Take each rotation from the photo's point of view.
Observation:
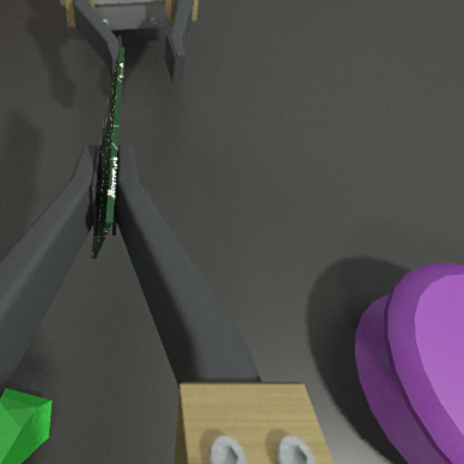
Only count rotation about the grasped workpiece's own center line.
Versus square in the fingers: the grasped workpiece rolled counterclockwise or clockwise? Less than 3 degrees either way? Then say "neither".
clockwise
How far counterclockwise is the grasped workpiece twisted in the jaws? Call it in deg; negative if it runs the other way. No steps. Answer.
-10
